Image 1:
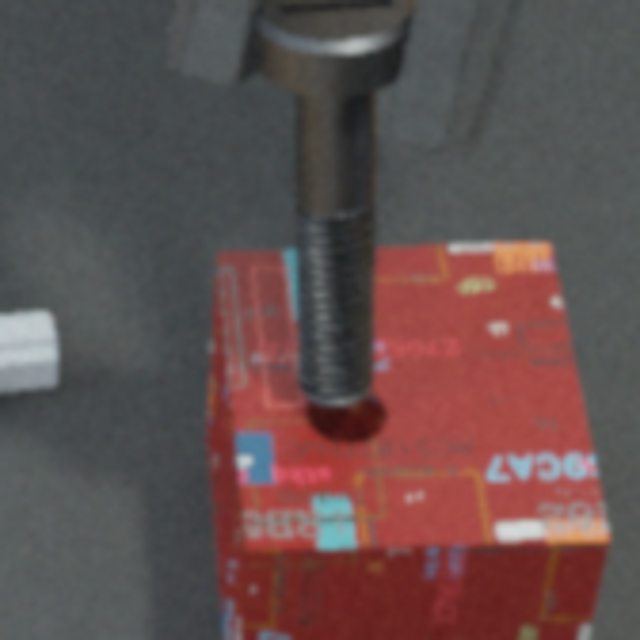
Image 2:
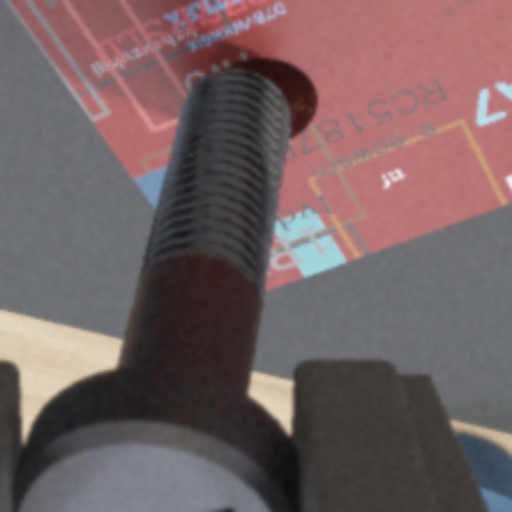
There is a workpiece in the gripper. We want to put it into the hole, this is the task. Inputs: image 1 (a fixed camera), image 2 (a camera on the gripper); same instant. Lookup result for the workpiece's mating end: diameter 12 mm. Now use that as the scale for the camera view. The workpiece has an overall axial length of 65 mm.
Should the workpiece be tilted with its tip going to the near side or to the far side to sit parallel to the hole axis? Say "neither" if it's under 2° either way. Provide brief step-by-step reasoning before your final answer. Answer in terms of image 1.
If it were straight, the workpiece would be seen about 43° from end-on
It's seen about 54° from end-on
Its back end leans 54 - 43 = 11° to the far side, so its tip points to the near side
Answer: Far side
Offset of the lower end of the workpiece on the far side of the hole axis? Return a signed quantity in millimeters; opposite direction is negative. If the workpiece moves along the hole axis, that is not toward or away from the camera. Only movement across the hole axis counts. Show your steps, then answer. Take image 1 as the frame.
Image 1: tip at (335, 384), hole at (346, 414)
Image 2: tip at (236, 115), hole at (260, 103)
Let g be the gap along the axis, d the offset away from image 1's camera, and s the offset to the right in image 1
s ≈ -2.1 mm
In image 1 it looks 4.3 mm out along the axis: 0.68 g + 0.74 d = 4.3
In image 2 it looks 1.0 mm out along the axis: 0.63 g - 0.76 d - 0.17 s = 1.0
Solving: g = 3.8 mm, d = 2.3 mm
Answer: 2.3
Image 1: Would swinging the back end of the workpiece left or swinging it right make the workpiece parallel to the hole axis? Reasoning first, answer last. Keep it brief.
Tip at (335, 384)
50 mm back along its center line: (336, 99)
If it were straight, that would be at (361, 141)
The difference has a component of 30.5 px left
At about 7.15 px/mm, that's 30.5 / 7.15 = 4.3 mm
Its back end leans asin(4.3 / 50) = 5° that way, so its tip points right
Answer: Right
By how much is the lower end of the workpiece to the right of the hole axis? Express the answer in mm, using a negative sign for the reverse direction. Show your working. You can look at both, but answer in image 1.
Tip at (335, 384), hole at (346, 414)
Gap along the axis ≈ 3.9 mm
Pushed straight in, it lands at (334, 401)
Its miss has a component of 13.7 px left
Scale that way ≈ 6.59 px/mm
Offset = 13.7 / 6.59 = 2.1 mm
Answer: -2.1
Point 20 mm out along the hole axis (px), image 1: (356, 323)
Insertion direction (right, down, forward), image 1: [0.04, 0.64, 0.77]
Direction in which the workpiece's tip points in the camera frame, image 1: [0.09, 0.78, 0.62]
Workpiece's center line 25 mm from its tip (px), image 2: (209, 249)
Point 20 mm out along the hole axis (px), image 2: (268, 230)
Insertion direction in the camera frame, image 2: [0.00, -0.74, 0.68]
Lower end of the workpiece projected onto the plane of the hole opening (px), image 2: (235, 92)
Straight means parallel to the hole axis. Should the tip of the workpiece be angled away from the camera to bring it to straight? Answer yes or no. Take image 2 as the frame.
no
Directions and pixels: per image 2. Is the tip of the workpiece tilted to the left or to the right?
The tip is tilted to the right.
